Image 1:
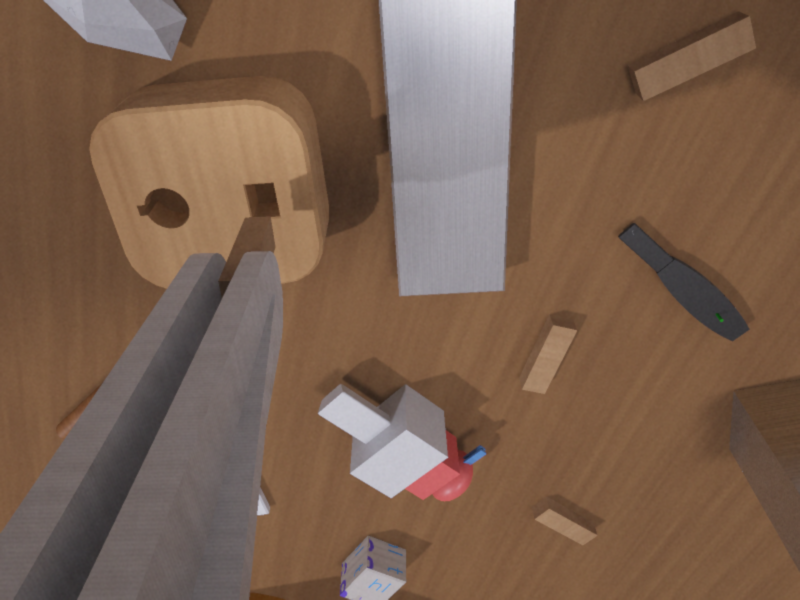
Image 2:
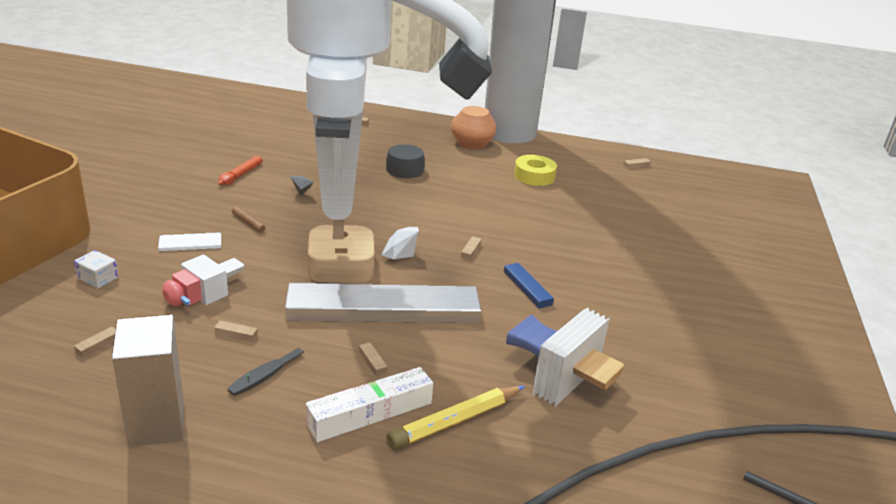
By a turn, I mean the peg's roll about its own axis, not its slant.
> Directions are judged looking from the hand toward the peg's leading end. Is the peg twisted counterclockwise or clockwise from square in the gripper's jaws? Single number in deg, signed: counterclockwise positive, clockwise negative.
0
